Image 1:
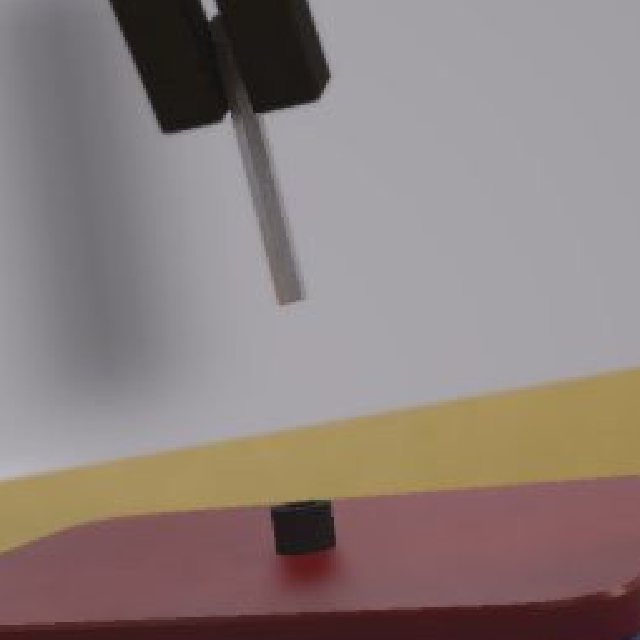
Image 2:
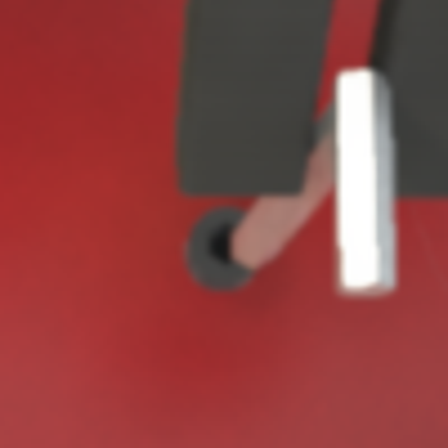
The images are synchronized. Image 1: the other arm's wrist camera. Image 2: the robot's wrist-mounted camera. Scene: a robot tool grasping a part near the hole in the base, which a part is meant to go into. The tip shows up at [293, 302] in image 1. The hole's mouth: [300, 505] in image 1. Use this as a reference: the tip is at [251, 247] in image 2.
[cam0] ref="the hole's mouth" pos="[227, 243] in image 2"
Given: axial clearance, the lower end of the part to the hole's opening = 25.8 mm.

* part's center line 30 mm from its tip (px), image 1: [236, 75]
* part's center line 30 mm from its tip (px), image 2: [339, 137]
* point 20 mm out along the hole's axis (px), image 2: [248, 194]
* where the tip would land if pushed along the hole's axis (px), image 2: [223, 303]
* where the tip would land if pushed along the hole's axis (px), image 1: [319, 497]
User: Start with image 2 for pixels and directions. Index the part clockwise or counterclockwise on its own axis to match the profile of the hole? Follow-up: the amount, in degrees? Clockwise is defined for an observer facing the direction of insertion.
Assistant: Unclear from this view: somewhere between 15 degrees clockwise and 13 degrees counterclockwise. I'd look again from closer, or from another side.
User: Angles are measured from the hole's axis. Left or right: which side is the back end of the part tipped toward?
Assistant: Right
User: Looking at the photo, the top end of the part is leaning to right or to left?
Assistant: right
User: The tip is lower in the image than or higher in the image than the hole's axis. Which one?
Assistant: lower
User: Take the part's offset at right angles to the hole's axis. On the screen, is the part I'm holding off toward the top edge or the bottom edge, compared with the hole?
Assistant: bottom
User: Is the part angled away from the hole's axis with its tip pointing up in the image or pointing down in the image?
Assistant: down
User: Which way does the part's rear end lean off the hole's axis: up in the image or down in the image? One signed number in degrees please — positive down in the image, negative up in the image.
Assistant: -3
